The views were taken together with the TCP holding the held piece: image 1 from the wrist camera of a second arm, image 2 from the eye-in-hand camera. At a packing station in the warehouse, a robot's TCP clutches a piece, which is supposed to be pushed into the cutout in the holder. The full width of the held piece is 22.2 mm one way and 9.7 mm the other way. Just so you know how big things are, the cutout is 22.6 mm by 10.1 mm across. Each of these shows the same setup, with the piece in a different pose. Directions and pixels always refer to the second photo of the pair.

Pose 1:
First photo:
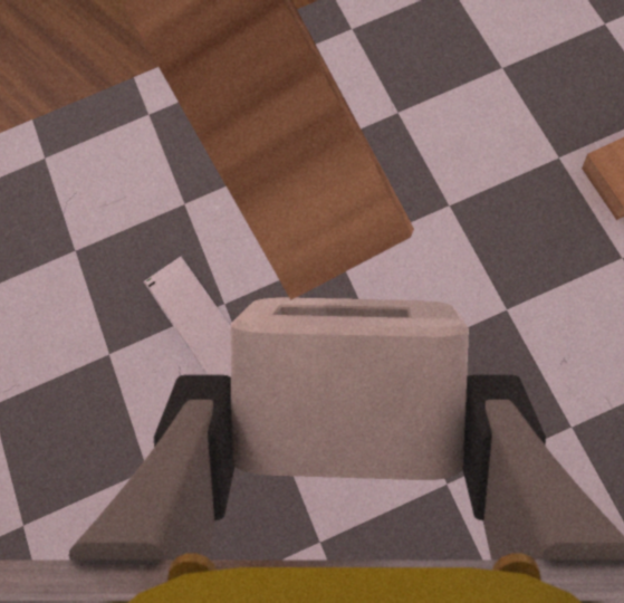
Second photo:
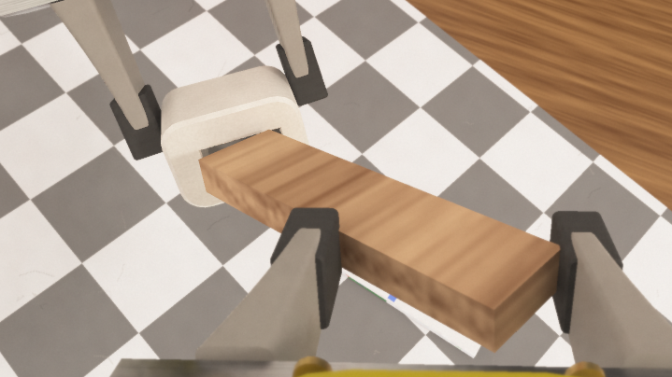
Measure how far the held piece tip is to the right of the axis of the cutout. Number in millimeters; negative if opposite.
-2

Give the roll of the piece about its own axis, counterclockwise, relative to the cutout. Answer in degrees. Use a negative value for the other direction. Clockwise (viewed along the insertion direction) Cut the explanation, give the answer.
-7

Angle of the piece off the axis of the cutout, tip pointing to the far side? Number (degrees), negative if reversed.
5

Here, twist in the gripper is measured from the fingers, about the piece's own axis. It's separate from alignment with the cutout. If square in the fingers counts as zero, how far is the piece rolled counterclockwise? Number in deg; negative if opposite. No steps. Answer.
5

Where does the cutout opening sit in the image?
(245, 154)

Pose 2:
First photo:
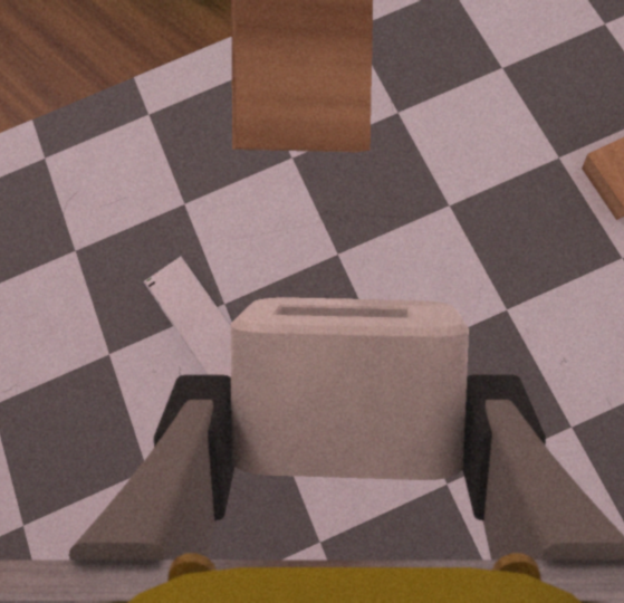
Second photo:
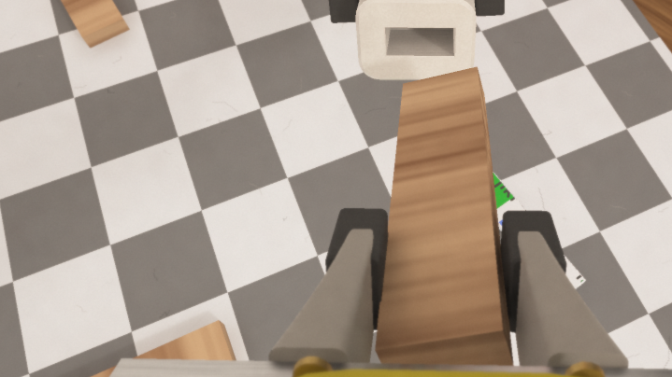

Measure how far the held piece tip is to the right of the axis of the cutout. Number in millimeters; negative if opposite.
8

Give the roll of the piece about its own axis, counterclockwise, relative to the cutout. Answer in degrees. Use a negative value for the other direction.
15

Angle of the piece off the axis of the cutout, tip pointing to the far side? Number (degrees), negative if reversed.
0

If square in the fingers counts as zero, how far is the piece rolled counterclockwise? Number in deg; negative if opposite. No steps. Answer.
15

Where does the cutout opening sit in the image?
(419, 42)

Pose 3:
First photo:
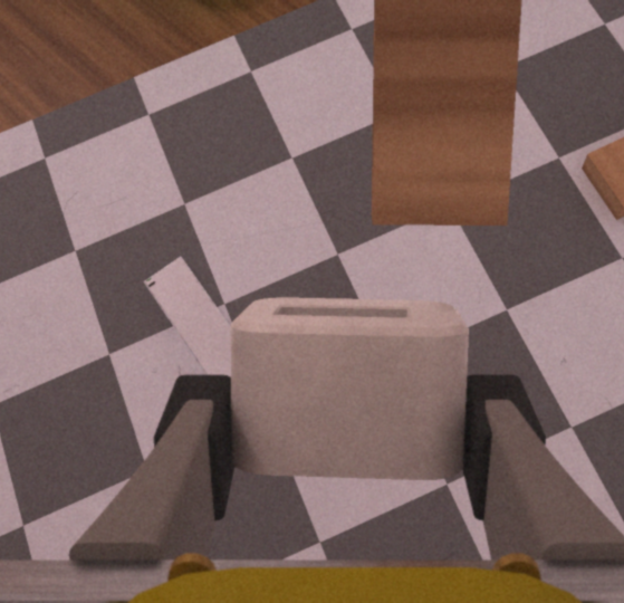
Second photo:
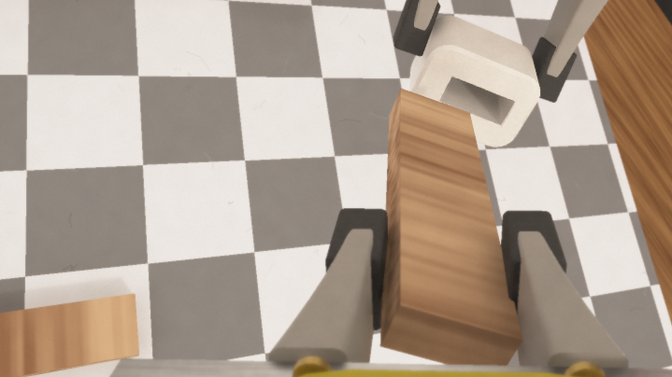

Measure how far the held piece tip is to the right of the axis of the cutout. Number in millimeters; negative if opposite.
-15

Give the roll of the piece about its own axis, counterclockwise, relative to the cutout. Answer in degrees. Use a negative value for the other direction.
2

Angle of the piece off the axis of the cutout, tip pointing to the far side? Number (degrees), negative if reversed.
7

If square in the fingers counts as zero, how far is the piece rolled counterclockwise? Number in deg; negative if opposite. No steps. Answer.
-22

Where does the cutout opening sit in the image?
(477, 102)

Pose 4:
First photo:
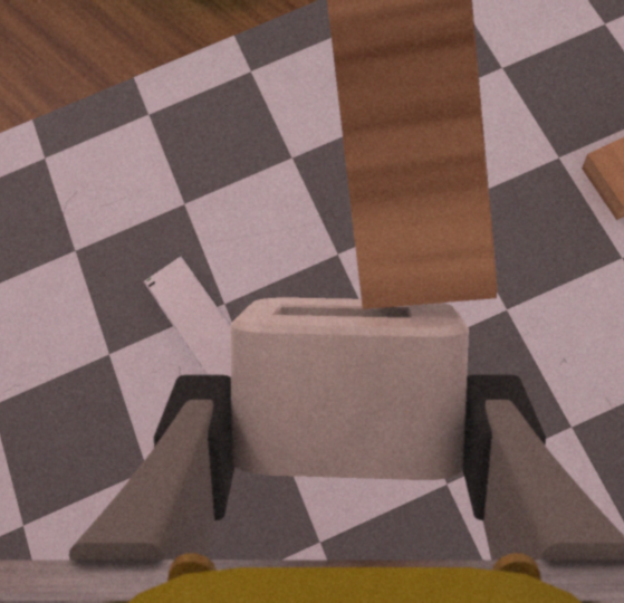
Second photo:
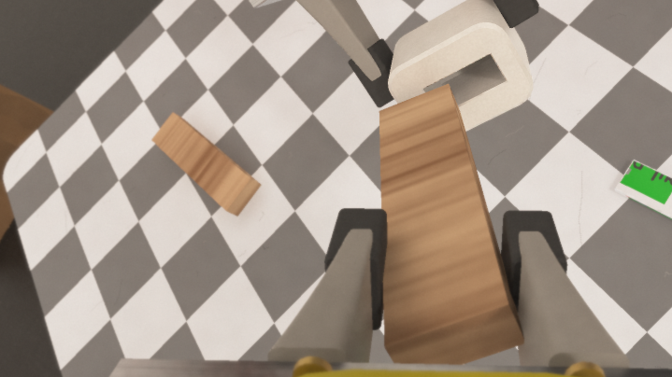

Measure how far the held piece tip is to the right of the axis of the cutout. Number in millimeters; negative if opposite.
-13

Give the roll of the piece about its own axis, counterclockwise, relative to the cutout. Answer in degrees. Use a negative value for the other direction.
-10

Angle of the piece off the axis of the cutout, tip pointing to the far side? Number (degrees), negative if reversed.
4

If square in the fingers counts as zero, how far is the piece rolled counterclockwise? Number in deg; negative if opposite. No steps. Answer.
22

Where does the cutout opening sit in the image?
(464, 85)

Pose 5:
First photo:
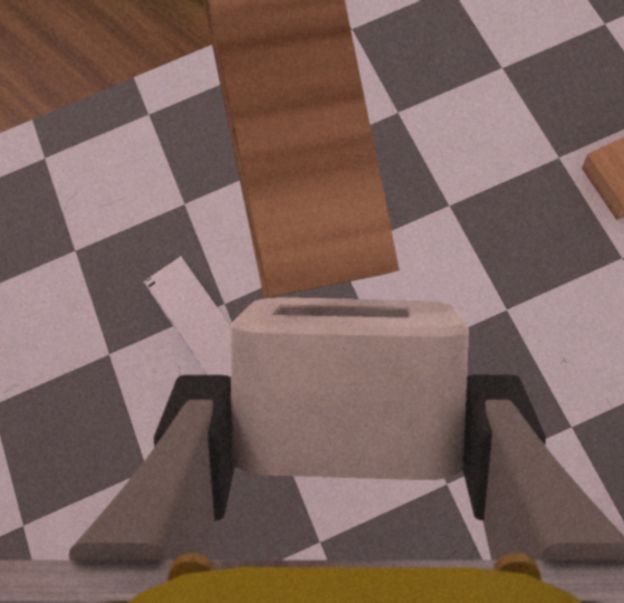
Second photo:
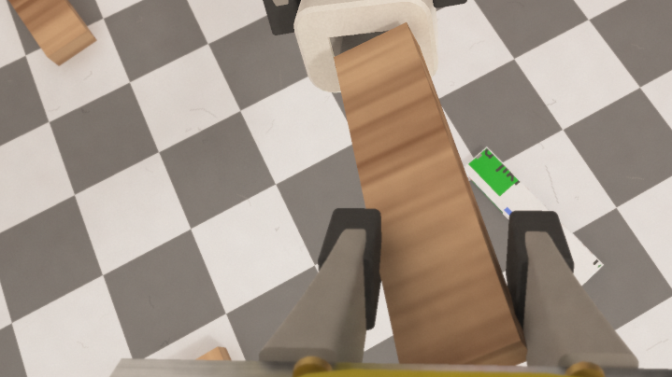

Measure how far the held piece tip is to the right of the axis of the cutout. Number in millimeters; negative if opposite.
2

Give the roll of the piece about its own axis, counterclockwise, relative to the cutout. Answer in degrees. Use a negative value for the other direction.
15

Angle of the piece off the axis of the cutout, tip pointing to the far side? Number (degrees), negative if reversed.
-4

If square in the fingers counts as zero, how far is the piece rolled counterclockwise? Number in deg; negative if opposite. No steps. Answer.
21

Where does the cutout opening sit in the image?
(371, 49)
